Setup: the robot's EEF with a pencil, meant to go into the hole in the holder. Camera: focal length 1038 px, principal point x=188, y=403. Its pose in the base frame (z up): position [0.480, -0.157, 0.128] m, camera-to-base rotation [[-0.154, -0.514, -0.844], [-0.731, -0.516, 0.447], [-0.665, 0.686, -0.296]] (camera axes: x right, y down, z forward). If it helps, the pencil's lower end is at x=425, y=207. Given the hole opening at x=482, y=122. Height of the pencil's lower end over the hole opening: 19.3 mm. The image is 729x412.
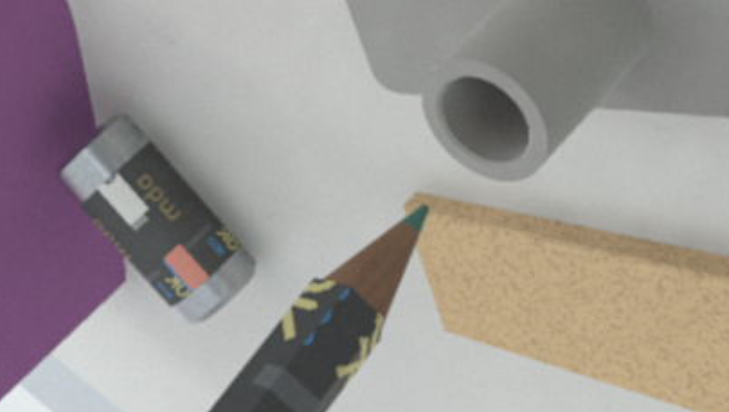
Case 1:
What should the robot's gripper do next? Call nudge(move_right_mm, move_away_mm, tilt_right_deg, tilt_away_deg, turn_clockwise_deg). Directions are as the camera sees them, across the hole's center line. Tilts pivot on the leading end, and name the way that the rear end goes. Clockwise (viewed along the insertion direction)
nudge(-2.1, 7.3, -5, -2, 0)
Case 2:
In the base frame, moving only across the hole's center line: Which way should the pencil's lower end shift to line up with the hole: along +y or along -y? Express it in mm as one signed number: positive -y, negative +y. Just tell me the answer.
-5
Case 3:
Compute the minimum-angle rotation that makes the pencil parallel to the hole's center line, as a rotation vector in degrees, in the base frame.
[-4, 4, 0]
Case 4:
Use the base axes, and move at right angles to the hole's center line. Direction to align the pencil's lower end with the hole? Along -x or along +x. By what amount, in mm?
-x, 6 mm
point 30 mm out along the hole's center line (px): x=332, y=278
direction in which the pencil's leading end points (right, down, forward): [0.60, -0.75, 0.27]
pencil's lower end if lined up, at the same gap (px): x=388, y=220
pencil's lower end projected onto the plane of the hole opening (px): x=523, y=104
